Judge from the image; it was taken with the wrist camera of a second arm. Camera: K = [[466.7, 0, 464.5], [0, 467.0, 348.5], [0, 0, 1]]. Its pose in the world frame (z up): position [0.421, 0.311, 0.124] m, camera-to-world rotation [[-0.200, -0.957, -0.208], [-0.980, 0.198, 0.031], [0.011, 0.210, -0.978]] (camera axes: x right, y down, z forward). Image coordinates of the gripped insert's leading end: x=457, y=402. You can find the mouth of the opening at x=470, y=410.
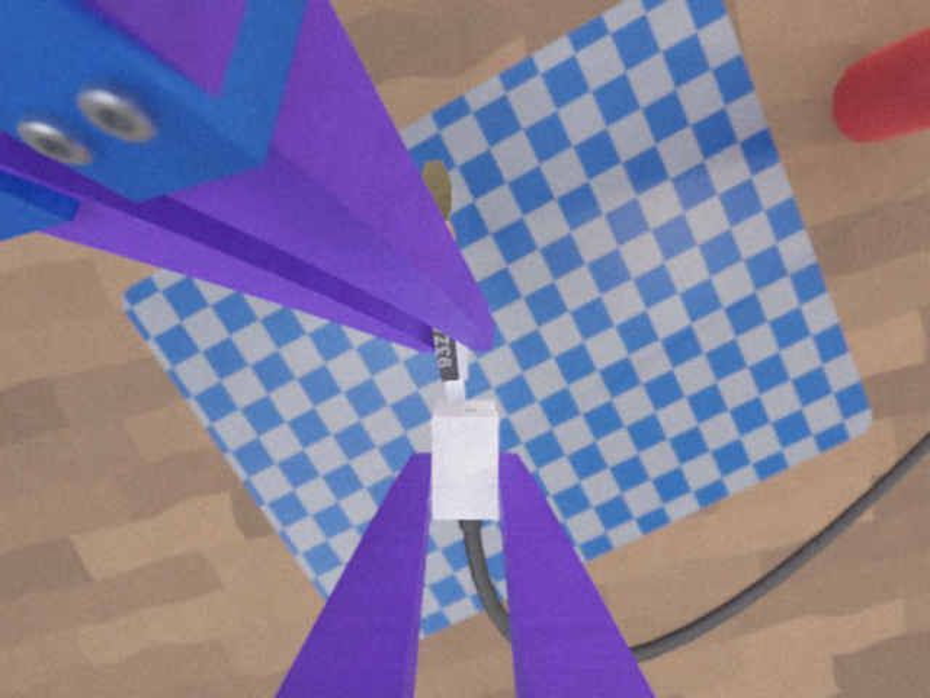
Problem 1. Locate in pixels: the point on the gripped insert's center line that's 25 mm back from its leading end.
x=447, y=301
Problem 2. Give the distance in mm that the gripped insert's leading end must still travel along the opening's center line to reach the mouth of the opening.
2 mm
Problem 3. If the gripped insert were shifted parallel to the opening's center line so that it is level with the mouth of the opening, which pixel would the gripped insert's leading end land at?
x=457, y=410
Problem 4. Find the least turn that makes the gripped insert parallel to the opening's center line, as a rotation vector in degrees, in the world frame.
[0, 0, -5]
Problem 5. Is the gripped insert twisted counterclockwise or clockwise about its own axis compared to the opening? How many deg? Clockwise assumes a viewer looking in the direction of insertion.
Hard to tell from this view: probably between 16.0 deg clockwise and 23.0 deg counterclockwise. I'd look again from closer, or from another side.
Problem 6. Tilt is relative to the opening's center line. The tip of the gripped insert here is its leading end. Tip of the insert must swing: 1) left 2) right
1
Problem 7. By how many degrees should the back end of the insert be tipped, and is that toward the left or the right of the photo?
5.3°, toward the right.
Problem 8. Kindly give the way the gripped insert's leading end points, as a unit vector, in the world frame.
[-0.99, 0.11, 0.09]
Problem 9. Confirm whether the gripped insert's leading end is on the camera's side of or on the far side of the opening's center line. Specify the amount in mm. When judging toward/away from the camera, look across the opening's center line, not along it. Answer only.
0 mm
